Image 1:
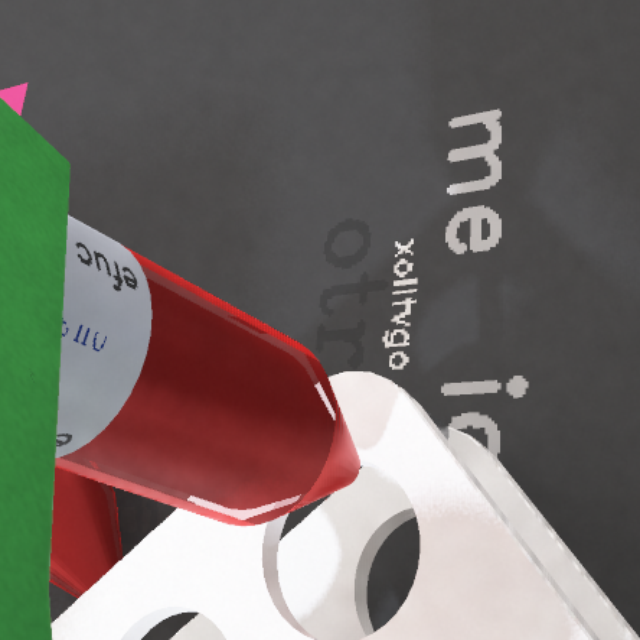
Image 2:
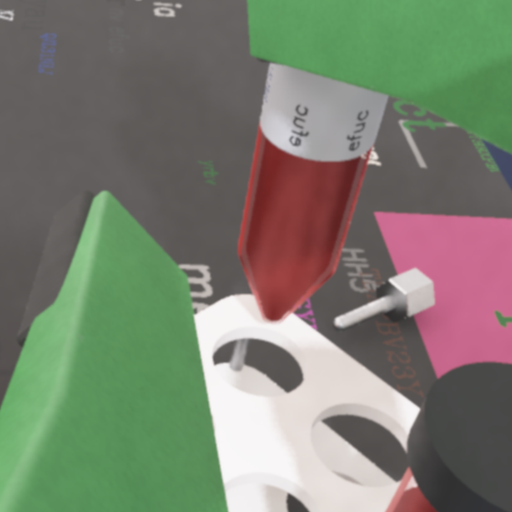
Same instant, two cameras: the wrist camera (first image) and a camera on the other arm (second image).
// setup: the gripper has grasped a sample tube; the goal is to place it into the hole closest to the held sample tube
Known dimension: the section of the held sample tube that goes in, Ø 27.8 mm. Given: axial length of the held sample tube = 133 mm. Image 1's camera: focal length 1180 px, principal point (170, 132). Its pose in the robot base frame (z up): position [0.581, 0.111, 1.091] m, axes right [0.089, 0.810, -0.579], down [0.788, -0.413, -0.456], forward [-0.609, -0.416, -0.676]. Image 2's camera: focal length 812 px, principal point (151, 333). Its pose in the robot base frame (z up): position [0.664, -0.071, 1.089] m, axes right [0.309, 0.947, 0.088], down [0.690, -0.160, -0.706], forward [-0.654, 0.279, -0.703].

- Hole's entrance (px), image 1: (337, 547)
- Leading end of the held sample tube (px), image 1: (341, 465)
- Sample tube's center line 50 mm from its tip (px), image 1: (144, 379)
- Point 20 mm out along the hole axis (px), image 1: (273, 518)
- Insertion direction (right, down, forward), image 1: [0.58, 0.46, 0.68]
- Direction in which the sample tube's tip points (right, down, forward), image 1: [0.61, 0.41, 0.67]
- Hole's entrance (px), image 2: (259, 360)
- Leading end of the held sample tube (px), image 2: (272, 316)
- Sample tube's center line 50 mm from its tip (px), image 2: (304, 180)
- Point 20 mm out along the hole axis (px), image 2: (272, 311)
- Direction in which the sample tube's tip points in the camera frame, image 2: [-0.05, 0.68, 0.73]
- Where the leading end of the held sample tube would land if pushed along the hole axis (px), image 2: (267, 334)
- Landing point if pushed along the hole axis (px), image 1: (364, 478)
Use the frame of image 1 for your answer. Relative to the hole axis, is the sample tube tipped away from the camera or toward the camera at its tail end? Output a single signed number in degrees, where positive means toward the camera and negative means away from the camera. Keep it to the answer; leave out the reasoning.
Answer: -1
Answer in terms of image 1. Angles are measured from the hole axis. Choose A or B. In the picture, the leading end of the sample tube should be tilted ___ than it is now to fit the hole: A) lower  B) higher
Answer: A
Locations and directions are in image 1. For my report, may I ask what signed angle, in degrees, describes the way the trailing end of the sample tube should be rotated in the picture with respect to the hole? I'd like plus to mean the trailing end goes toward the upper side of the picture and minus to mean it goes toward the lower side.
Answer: +3°
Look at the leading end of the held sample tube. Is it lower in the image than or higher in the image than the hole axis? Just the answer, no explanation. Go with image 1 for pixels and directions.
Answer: Higher
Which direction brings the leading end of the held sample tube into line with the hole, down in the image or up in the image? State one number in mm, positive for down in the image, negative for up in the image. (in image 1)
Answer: 11.6
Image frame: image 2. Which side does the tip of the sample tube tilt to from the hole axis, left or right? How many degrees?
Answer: Right, 1°
